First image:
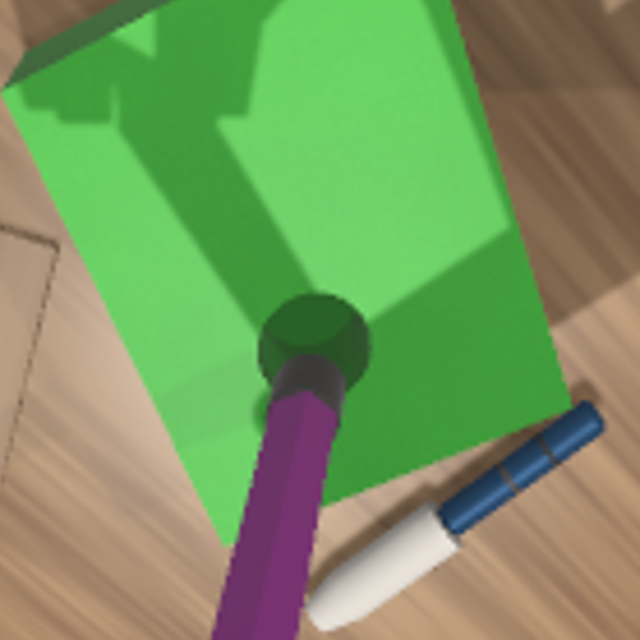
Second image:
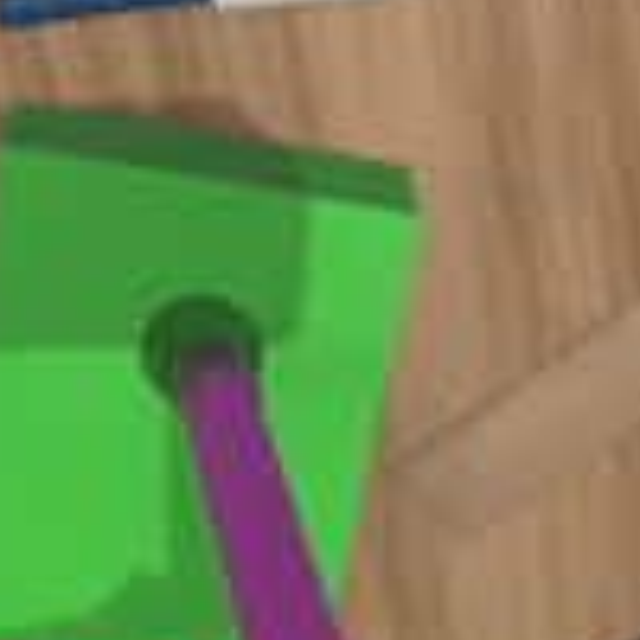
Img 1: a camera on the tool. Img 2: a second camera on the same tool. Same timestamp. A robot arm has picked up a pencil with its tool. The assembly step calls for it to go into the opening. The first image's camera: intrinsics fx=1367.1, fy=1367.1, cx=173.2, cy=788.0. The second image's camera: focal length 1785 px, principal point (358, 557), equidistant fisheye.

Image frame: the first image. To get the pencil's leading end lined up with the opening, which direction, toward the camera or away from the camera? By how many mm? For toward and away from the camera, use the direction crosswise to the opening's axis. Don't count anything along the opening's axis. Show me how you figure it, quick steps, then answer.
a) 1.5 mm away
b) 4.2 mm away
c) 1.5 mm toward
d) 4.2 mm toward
The first image: leading end at (310, 385), opening at (314, 350)
The second image: leading end at (212, 370), opening at (201, 353)
Let g be the gap along the axis, d the offset away from the first image's camera, and s the offset to the right in the first image
s ≈ -1.2 mm
In the first image it looks 4.5 mm out along the axis: 0.35 g + 0.94 d + 0.01 s = 4.5
In the second image it looks 1.9 mm out along the axis: 0.34 g - 0.9 d - 0.26 s = 1.9
Solving: g = 8.8 mm, d = 1.5 mm
Answer: c
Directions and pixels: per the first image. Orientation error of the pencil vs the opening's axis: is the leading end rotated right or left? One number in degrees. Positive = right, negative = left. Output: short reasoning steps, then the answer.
Leading end at (310, 385)
50 mm back along its center line: (267, 582)
If it were straight, that would be at (332, 561)
The difference has a component of 67.6 px left
At about 9.19 px/mm, that's 67.6 / 9.19 = 7.4 mm
Its back end leans asin(7.4 / 50) = 9° that way, so its leading end points right
Answer: 9
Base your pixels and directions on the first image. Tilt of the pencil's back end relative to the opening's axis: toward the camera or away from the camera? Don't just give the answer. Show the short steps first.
If it were straight, the pencil would be seen about 22° from end-on
It's seen about 25° from end-on
Its back end leans 25 - 22 = 3° away from the camera, so its leading end points toward the camera
Answer: away
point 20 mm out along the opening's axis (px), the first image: (322, 405)
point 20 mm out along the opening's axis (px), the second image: (193, 410)
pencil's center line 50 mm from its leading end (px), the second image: (266, 554)
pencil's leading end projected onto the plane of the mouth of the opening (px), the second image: (215, 347)
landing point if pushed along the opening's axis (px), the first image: (307, 362)
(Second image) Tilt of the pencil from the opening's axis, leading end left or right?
left
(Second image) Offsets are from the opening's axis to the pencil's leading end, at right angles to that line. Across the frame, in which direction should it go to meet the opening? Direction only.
left
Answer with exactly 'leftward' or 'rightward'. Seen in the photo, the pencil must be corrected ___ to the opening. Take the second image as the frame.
leftward
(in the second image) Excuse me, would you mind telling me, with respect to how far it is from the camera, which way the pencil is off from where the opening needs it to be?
Too near the camera
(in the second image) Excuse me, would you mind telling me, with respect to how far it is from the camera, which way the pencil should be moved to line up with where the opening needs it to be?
Farther from the camera
